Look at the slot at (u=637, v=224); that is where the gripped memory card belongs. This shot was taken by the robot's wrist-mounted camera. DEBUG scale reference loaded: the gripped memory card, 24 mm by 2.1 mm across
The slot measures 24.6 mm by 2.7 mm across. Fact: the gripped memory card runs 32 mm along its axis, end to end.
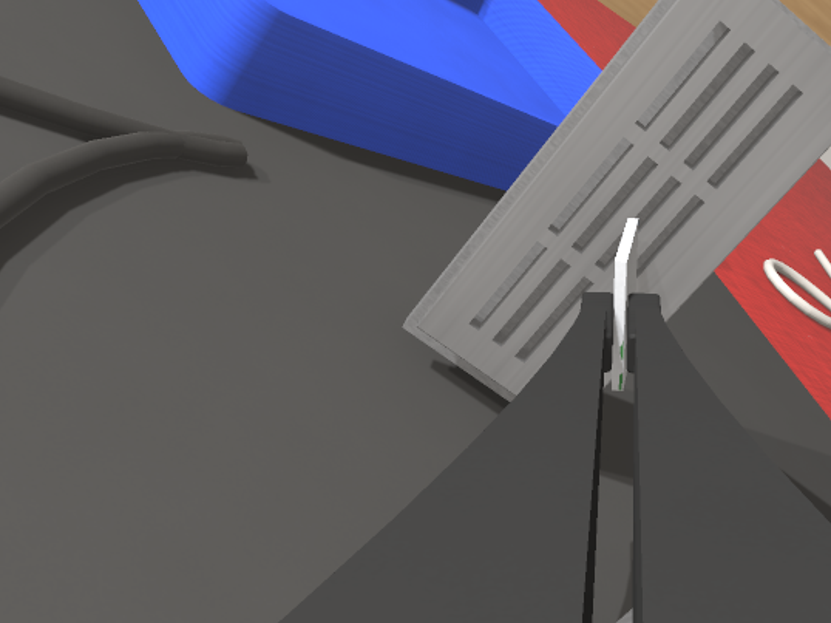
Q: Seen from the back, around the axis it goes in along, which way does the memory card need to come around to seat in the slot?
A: Clockwise

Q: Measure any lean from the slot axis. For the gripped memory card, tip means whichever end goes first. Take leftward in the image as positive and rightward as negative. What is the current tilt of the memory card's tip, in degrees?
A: -4°

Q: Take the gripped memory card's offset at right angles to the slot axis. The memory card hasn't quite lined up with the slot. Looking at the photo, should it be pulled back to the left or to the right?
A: It should be pulled back to the right.

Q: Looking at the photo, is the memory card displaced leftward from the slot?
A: Yes

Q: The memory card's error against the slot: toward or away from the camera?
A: Away

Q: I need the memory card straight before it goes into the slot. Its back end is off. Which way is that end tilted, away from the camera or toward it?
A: Toward the camera.
